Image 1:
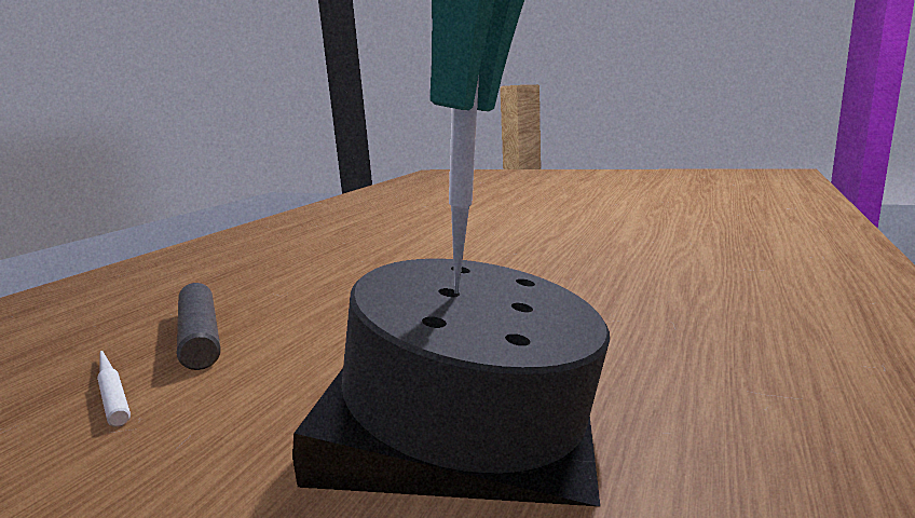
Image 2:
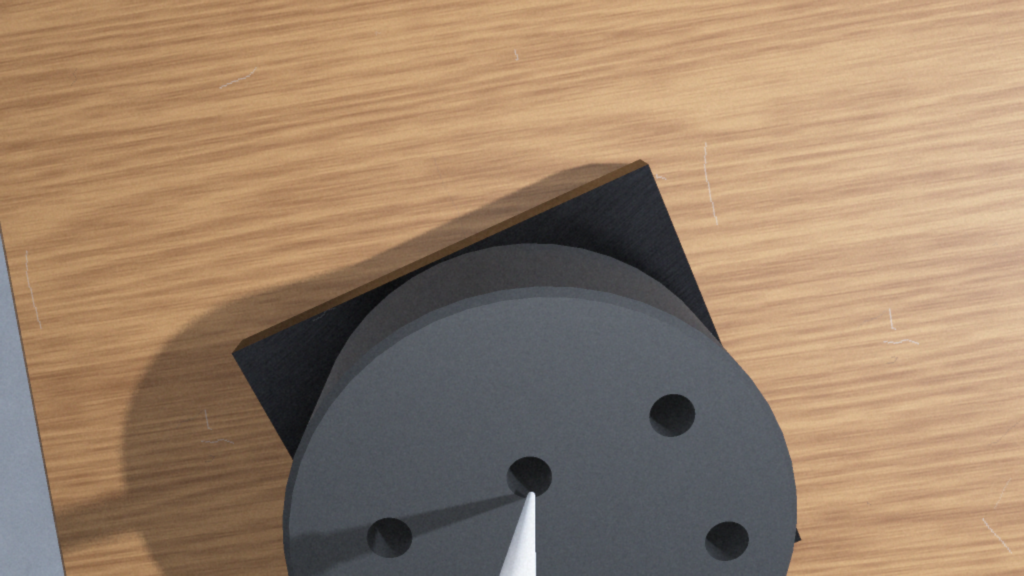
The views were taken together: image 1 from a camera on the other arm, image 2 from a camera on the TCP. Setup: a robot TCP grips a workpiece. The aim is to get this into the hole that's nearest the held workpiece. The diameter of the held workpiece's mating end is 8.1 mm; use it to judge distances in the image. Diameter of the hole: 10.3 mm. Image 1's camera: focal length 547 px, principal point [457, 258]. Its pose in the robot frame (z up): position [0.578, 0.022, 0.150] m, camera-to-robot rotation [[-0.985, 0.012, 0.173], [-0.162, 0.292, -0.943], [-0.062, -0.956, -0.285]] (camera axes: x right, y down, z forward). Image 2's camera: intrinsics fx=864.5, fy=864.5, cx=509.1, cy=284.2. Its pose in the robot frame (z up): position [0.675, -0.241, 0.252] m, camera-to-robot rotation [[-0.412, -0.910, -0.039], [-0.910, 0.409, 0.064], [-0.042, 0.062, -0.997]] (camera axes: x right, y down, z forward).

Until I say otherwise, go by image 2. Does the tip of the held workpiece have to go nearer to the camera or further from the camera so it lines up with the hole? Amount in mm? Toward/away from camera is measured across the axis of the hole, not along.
3.8 mm nearer

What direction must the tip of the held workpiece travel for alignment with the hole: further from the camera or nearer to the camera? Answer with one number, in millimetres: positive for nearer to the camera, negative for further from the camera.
3.8

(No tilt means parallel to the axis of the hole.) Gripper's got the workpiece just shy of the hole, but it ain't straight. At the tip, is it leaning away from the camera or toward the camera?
Away

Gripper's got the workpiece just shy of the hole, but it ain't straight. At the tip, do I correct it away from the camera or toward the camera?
Toward

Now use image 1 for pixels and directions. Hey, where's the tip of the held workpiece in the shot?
[456, 292]

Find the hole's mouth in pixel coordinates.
[449, 292]

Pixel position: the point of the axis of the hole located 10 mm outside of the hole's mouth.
[452, 272]

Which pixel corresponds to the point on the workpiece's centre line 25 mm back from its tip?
[458, 243]

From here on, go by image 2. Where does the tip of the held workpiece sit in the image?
[531, 495]

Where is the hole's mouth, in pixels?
[529, 477]

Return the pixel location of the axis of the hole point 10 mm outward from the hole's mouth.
[532, 499]

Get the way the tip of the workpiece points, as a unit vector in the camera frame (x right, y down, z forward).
[0.10, -0.22, 0.97]

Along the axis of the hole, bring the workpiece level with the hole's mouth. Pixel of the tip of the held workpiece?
[530, 492]

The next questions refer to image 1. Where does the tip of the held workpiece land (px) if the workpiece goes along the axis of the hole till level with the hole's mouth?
[456, 295]

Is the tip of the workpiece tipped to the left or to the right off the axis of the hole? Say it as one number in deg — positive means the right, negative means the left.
6

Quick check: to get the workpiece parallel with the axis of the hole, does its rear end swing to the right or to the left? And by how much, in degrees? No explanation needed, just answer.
6° right
